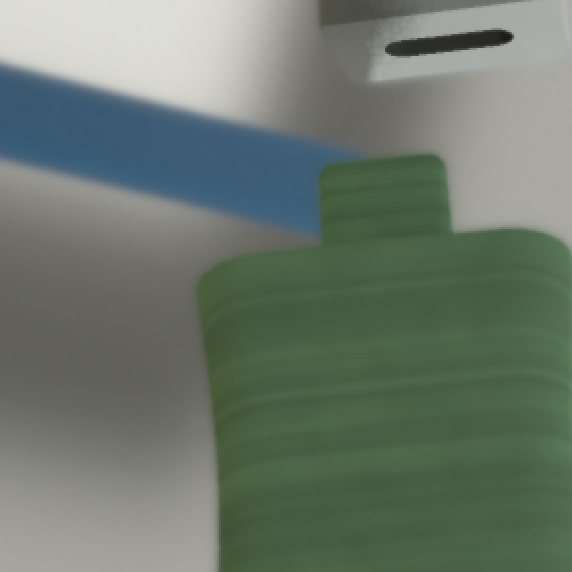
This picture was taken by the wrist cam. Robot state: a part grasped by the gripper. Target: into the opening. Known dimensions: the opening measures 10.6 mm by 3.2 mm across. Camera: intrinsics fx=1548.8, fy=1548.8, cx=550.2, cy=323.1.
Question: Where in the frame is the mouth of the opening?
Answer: (449, 43)

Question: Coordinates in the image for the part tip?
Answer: (381, 167)

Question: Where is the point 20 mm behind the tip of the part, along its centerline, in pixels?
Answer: (398, 385)

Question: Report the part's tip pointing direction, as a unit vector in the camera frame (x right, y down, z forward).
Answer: [-0.11, -0.85, 0.51]

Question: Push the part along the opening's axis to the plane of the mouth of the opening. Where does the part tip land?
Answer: (375, 53)

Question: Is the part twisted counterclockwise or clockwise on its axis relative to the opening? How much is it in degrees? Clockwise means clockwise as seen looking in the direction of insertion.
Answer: 8° clockwise

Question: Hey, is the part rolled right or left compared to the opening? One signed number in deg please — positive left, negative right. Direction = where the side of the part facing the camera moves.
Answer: -8

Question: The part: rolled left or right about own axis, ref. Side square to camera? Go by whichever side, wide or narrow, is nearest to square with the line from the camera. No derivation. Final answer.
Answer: Left

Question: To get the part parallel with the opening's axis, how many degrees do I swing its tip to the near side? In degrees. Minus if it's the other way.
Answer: 16

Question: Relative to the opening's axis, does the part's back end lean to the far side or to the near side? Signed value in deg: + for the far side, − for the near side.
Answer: -16

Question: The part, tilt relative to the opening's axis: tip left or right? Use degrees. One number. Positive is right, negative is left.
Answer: -1

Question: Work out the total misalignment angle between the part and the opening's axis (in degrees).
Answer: 16
